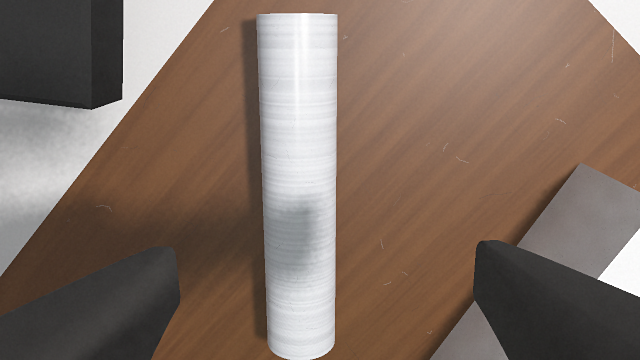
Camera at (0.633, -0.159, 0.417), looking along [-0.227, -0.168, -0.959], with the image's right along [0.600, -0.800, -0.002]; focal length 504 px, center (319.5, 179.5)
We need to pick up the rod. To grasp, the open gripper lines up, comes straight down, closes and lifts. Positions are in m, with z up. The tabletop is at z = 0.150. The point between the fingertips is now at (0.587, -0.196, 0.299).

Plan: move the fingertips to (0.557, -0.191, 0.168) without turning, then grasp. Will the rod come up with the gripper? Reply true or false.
true
